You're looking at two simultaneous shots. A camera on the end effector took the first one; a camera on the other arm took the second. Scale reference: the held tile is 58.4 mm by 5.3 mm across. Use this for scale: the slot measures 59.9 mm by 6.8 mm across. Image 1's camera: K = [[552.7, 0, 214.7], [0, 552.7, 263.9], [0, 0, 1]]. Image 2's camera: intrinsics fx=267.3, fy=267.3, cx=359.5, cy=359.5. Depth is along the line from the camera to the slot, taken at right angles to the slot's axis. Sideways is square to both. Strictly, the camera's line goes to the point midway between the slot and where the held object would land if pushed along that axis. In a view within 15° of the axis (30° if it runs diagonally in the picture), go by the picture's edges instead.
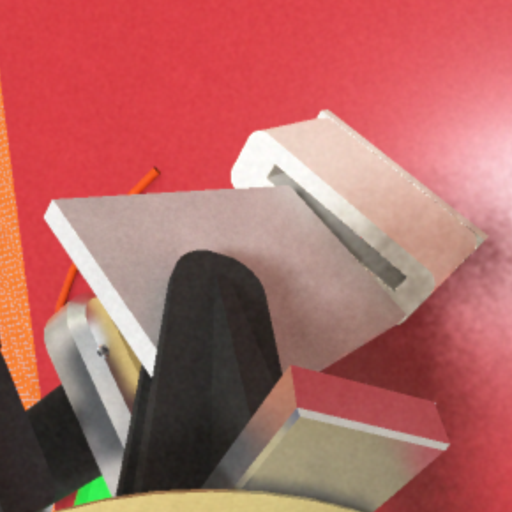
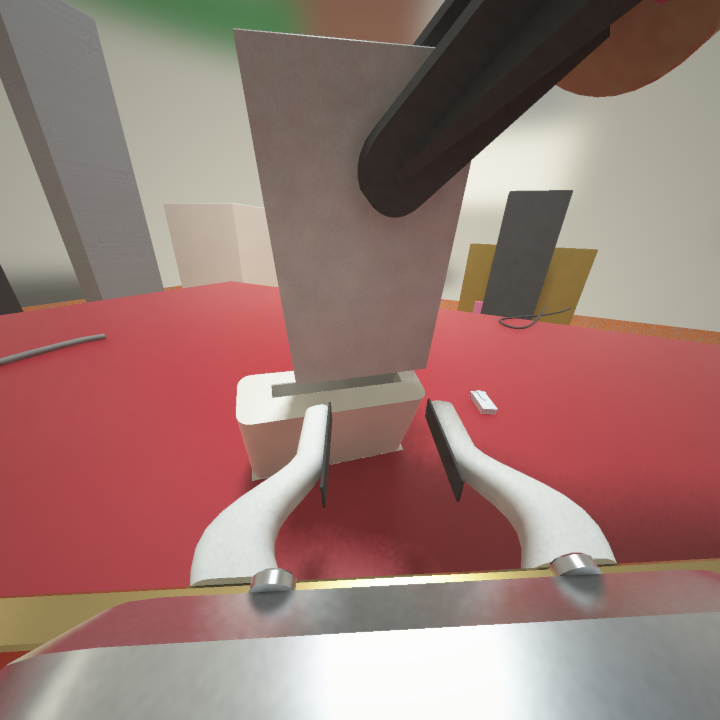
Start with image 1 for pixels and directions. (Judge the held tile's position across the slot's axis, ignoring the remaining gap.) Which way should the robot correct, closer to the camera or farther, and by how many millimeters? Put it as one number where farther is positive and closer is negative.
+2 mm

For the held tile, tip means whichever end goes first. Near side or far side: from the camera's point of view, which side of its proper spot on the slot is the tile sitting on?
Near side

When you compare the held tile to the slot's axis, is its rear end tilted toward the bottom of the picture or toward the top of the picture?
up

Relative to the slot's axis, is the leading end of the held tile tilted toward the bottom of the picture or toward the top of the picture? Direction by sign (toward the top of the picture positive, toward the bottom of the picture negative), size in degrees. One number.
-8

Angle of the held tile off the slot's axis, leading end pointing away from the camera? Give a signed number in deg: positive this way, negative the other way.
+5

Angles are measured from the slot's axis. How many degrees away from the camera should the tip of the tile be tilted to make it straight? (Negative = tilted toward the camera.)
-5°

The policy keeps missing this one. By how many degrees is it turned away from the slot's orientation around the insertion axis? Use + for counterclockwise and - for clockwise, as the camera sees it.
-4°

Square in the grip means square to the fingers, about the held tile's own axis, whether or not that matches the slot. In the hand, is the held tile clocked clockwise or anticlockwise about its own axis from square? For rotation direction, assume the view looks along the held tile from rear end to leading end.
clockwise
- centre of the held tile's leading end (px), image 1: (339,252)
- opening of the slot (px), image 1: (331,225)
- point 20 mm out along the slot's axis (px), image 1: (302,240)
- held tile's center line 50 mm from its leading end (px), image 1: (254,275)
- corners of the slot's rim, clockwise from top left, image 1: (274,163), (405,277), (393,291), (265,178)
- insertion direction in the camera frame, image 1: [0.62, -0.30, 0.73]
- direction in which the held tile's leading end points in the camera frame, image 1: [0.62, -0.14, 0.77]
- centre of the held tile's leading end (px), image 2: (362,372)
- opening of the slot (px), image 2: (340,383)
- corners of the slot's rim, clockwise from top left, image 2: (271,385), (396,371), (401,381), (272,397)
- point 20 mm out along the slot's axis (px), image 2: (344,350)
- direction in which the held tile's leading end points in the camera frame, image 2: [-0.02, 0.79, 0.62]
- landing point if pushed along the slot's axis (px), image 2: (360,383)
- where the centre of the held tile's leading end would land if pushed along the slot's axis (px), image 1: (349,246)

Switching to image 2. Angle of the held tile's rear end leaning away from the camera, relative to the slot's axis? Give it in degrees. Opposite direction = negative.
+5

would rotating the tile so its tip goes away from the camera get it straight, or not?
yes
